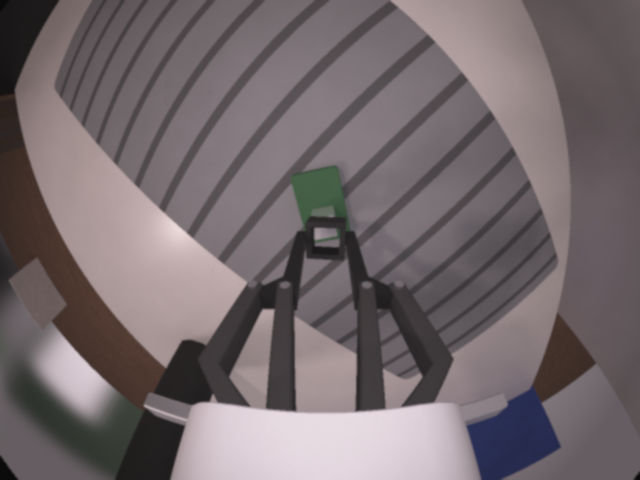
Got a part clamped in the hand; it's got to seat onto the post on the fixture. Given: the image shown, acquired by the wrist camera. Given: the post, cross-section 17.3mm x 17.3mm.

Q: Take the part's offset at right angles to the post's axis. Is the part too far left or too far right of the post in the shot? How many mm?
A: Right, 3 mm

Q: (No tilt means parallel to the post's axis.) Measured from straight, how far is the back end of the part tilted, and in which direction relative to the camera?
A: 6°, toward the camera

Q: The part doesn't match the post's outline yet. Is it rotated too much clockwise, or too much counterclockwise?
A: It's rotated too much clockwise.

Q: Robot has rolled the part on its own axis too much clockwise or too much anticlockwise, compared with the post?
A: clockwise

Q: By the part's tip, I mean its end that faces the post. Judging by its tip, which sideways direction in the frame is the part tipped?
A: Right

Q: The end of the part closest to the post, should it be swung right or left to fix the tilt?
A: It should be swung left.
